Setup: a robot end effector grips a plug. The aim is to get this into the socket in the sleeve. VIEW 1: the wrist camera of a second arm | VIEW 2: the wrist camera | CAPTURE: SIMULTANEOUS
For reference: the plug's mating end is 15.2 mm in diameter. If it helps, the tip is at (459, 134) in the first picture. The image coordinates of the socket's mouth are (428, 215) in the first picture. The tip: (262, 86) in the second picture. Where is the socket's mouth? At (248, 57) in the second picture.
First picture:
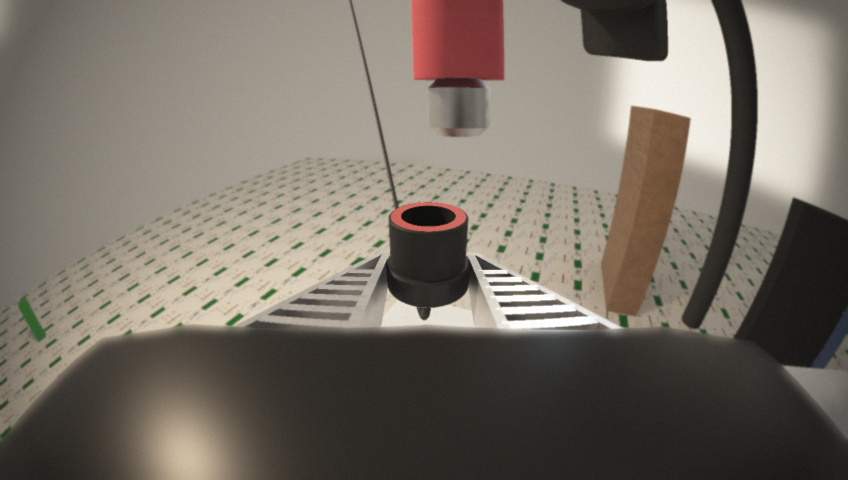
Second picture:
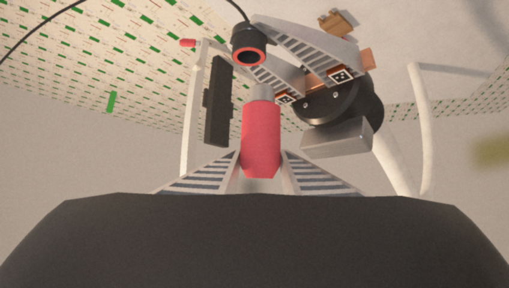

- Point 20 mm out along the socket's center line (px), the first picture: (428, 147)
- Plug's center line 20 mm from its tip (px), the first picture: (458, 55)
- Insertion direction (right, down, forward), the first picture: [0.00, 0.89, 0.45]
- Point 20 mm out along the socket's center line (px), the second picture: (247, 82)
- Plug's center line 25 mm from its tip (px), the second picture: (261, 126)
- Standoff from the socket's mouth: 24 mm
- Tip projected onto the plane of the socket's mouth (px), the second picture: (262, 54)
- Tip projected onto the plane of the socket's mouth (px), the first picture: (456, 222)

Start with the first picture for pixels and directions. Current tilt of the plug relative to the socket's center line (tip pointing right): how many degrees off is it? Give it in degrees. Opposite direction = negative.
1

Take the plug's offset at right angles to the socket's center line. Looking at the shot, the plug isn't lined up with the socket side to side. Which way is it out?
Right

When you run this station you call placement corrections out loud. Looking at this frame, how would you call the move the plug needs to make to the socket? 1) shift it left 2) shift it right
1

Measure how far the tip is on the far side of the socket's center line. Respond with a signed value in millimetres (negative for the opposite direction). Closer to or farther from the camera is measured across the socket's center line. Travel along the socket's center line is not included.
-5

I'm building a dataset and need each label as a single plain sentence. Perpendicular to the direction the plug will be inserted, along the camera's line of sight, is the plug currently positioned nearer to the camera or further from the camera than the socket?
It is positioned nearer to the camera.

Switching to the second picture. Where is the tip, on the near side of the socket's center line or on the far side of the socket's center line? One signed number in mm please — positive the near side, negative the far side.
3

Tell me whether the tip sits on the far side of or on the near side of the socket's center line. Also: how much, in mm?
3 mm to the near side
